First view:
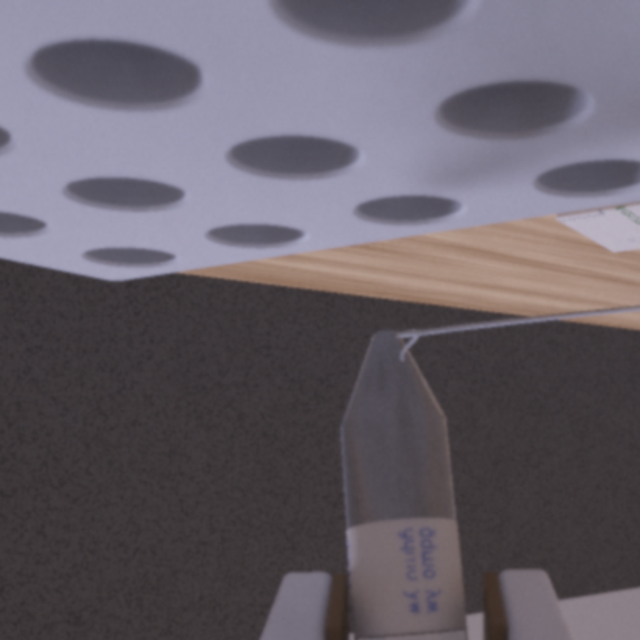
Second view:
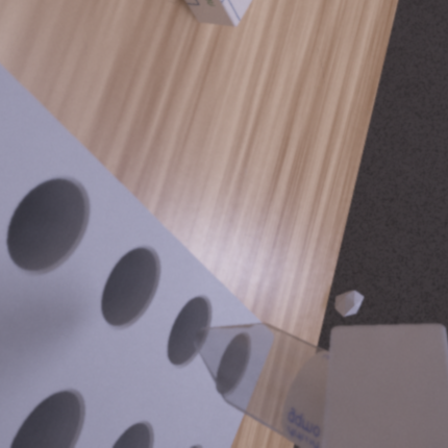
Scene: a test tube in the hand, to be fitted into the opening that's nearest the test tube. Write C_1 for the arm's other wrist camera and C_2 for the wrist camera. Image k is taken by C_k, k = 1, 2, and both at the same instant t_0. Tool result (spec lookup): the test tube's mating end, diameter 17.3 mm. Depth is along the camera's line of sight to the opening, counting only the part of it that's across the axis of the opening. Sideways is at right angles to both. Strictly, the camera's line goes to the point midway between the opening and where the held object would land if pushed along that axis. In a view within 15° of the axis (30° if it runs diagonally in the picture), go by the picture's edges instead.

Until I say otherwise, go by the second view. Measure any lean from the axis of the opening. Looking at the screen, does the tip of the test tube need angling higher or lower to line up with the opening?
Lower
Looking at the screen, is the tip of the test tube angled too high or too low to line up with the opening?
Too high
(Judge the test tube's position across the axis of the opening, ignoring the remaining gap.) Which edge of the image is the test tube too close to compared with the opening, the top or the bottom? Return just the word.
bottom
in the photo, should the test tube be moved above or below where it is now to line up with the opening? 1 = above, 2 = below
1
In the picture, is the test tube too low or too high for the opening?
It's too low in the picture.
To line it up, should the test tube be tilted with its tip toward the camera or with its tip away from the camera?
Tilt it 10° with its tip toward the camera.
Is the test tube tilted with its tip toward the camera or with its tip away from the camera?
It's tilted 10° with its tip away from the camera.
